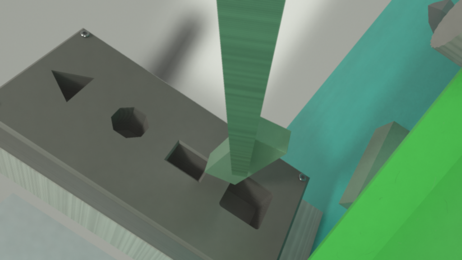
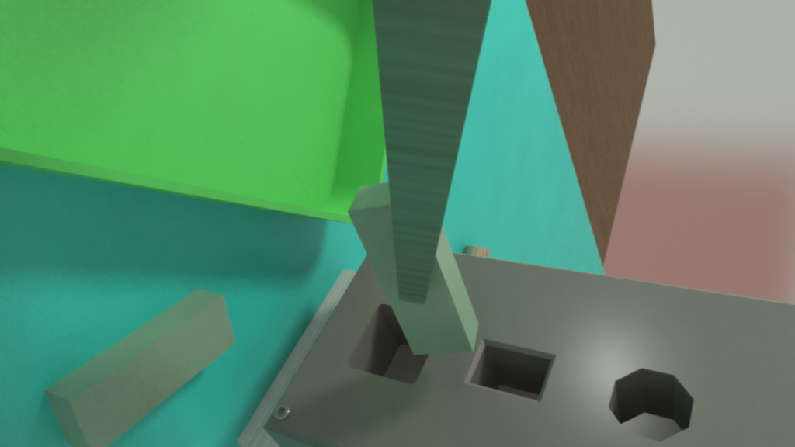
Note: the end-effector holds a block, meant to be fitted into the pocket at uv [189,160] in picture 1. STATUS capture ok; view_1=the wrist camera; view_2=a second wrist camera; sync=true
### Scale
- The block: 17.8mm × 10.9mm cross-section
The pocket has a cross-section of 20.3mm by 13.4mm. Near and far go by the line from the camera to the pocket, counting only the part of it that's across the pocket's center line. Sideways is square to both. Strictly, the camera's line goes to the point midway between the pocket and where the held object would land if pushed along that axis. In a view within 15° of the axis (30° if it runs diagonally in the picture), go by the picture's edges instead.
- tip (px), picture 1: (222, 169)
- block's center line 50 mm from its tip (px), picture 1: (267, 135)
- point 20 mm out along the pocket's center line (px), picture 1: (200, 142)
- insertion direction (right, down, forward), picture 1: [-0.36, 0.52, 0.78]
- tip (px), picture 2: (446, 339)
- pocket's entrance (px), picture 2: (509, 369)
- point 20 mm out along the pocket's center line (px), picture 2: (496, 328)
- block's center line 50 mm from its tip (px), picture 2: (389, 201)
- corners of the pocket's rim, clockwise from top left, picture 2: (484, 342), (551, 357), (537, 398), (468, 380)
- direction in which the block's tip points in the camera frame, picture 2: [0.33, 0.78, 0.53]
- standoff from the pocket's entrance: 10 mm
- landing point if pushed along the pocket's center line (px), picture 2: (454, 358)
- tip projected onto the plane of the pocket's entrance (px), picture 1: (216, 177)
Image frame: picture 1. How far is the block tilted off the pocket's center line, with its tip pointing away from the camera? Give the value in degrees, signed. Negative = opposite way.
7
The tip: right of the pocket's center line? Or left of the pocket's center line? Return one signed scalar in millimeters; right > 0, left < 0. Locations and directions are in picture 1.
17
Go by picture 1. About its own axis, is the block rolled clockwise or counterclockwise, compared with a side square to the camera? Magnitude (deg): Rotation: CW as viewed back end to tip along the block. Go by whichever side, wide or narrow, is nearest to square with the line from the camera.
counterclockwise, 34 degrees
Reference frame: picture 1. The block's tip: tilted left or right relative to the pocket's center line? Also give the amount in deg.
left, 6 degrees
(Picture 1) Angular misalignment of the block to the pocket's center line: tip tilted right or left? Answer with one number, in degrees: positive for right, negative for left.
-6
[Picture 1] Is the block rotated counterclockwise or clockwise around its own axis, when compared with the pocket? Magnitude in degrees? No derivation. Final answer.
counterclockwise, 15 degrees
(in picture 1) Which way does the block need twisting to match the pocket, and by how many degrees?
Clockwise, 15°
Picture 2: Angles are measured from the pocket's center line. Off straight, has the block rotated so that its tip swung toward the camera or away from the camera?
Toward the camera
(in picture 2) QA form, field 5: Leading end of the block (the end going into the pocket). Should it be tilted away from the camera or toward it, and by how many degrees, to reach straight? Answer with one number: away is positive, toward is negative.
9°
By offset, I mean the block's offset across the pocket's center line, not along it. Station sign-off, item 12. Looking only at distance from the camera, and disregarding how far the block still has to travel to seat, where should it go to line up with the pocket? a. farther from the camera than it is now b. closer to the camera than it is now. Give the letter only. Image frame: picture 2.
b
